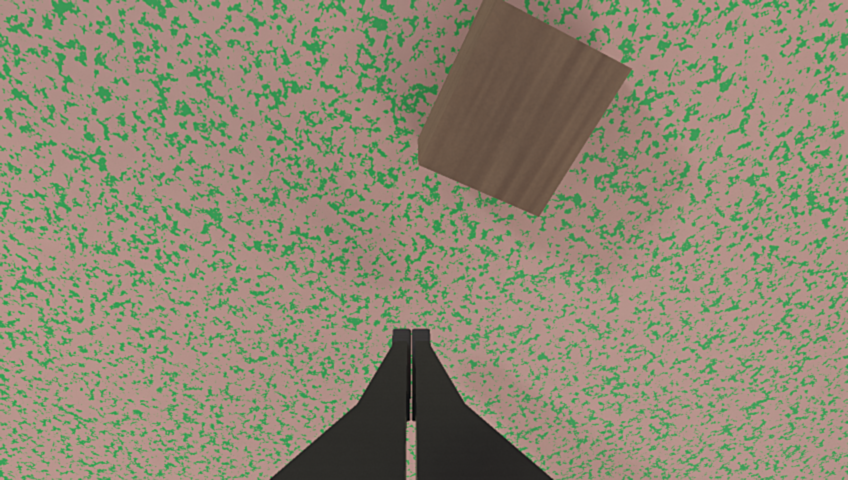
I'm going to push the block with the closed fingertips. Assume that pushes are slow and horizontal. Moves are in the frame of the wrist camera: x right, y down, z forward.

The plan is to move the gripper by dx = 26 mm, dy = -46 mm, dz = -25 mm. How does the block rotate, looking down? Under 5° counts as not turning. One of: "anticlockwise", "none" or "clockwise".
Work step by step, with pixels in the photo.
The push goes from [411, 342] to [523, 162].
In the photo, it goes mostly up.
The center of mass is at [513, 107]. Projected to the push's height, it's at [517, 113].
The push's line passes right of the center of mass.
Pushing up, right of the center of mass, turns it counterclockwise.
Answer: anticlockwise

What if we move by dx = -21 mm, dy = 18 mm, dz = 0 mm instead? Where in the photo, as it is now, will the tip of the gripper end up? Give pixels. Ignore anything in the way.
[336, 406]

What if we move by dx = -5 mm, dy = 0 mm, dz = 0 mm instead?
[393, 342]
